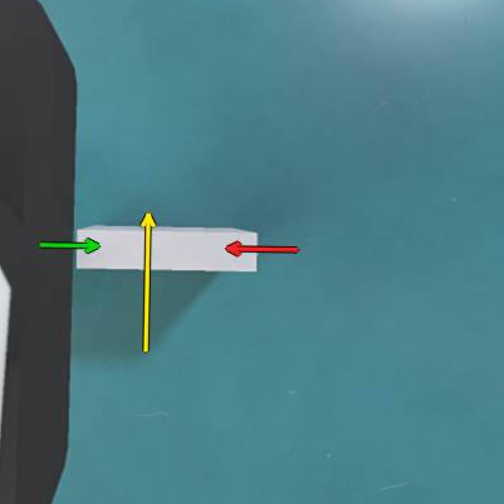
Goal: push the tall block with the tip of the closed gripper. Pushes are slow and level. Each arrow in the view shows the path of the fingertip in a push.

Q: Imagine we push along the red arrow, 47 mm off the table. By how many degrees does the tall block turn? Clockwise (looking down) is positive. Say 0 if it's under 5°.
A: 0
